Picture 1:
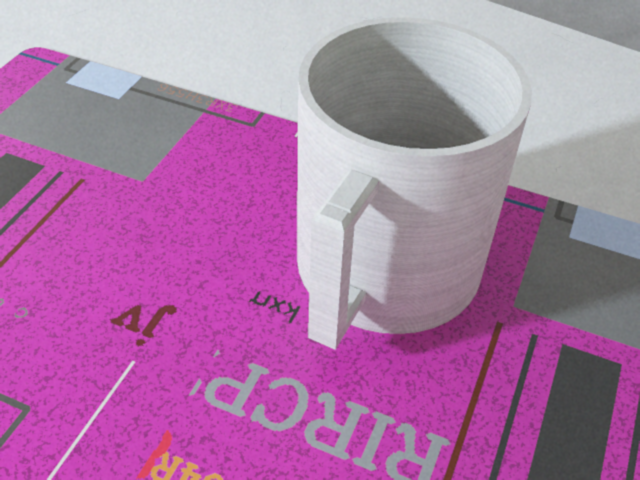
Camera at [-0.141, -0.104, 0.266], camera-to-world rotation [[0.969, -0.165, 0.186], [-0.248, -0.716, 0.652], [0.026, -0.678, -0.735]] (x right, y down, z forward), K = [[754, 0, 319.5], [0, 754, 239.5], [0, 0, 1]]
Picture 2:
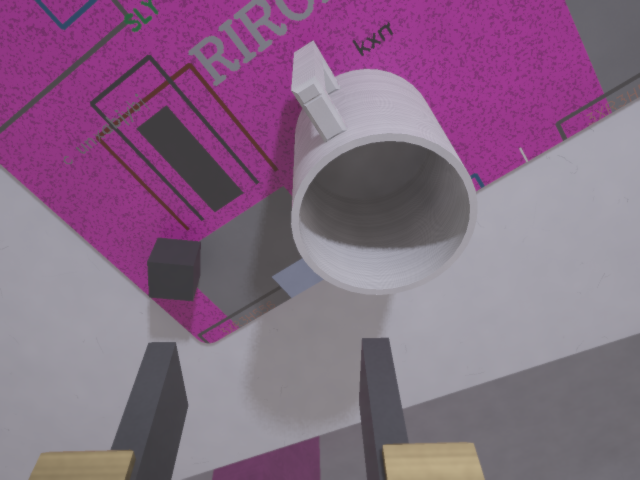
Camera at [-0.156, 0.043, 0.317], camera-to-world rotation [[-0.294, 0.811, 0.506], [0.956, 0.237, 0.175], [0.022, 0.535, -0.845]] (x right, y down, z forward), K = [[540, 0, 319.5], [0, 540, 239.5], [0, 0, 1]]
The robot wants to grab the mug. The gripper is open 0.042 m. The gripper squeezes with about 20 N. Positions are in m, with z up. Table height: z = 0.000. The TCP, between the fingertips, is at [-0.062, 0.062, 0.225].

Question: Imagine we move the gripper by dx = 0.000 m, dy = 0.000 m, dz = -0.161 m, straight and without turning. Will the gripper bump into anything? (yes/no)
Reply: yes

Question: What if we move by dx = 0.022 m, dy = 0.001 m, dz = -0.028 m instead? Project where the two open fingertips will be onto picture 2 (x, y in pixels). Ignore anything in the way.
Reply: [192, 352] and [331, 350]

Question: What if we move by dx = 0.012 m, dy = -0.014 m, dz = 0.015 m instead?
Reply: [97, 446] and [287, 442]

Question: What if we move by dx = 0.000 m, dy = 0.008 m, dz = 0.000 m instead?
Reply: [218, 379] and [392, 375]

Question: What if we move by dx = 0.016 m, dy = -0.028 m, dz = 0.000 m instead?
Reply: [58, 395] and [231, 392]

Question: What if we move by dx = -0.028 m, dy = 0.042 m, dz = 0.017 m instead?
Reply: [400, 381] and [611, 377]

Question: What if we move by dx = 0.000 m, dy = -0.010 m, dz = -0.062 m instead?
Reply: [188, 227] and [315, 225]
